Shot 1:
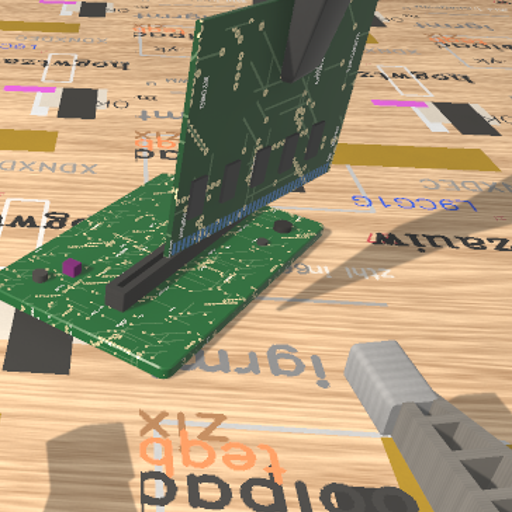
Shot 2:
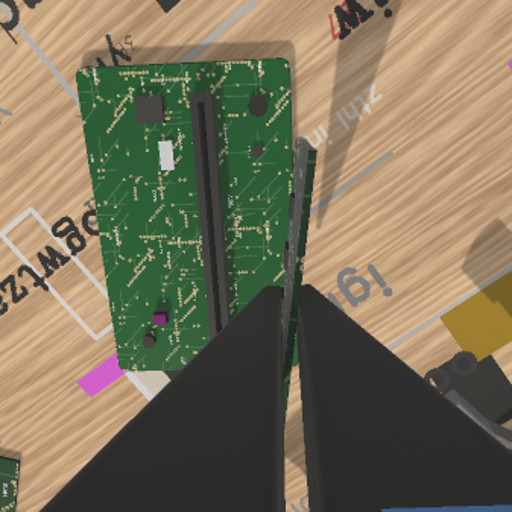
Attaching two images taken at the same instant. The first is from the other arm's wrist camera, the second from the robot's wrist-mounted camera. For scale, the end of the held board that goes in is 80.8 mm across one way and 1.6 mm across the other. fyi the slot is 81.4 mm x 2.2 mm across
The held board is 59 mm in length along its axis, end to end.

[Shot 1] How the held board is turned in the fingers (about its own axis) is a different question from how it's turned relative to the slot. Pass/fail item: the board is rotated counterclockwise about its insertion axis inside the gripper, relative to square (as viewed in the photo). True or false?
False
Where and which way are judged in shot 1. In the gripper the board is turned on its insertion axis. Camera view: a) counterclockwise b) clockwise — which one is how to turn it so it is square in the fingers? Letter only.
a
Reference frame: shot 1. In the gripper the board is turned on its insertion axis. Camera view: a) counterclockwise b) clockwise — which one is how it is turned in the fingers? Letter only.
b
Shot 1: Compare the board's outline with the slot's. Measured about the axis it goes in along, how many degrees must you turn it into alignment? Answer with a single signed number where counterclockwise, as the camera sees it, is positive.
+8 degrees
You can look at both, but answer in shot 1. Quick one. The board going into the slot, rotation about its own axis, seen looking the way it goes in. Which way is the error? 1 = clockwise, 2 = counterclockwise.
1
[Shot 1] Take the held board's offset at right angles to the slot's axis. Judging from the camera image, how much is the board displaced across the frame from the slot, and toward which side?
19.2 mm toward the right
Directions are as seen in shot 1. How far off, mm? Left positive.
-19.2 mm
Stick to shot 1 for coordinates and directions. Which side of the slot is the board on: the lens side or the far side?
the lens side
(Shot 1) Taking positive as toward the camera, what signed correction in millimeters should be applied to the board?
-21.6 mm
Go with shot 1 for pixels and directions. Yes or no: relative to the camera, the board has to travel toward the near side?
No
